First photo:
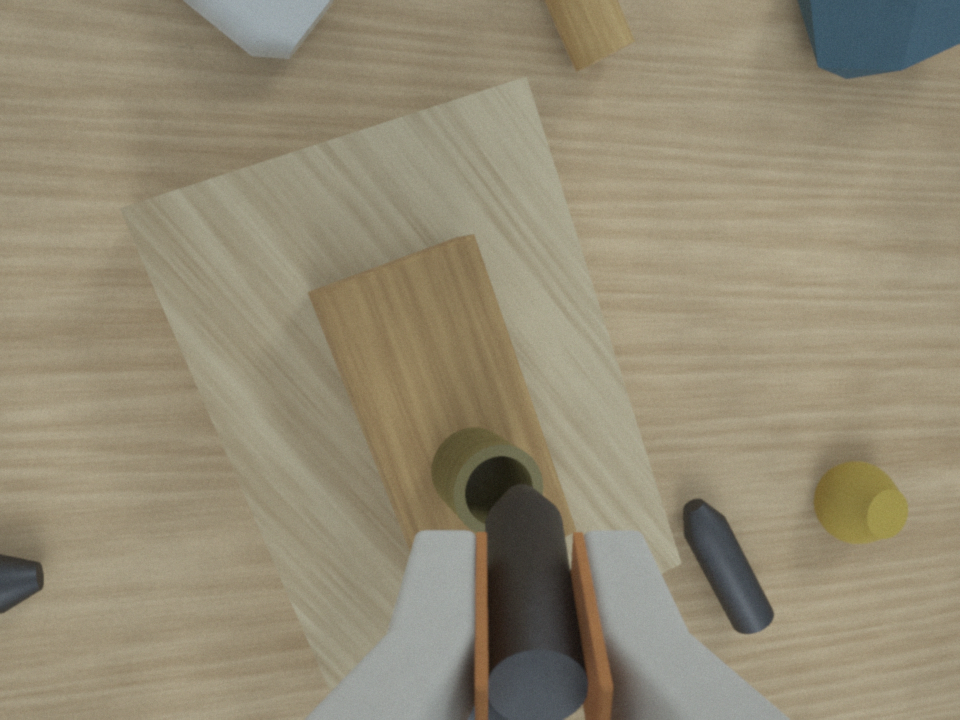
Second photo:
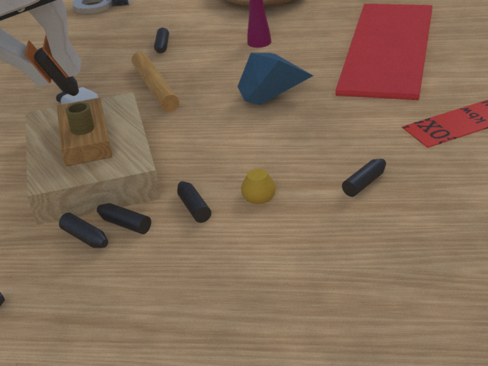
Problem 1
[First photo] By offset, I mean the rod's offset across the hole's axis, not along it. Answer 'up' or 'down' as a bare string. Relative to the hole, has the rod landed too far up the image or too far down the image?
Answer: up
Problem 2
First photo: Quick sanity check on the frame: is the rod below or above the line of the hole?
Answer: Above
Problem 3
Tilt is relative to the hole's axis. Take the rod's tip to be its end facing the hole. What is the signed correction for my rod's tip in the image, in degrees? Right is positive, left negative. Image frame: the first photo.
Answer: -16.1°
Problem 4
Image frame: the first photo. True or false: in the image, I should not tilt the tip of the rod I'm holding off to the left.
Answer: False
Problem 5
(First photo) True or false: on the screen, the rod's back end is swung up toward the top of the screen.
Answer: False
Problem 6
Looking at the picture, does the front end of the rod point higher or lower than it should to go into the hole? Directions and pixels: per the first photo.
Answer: higher
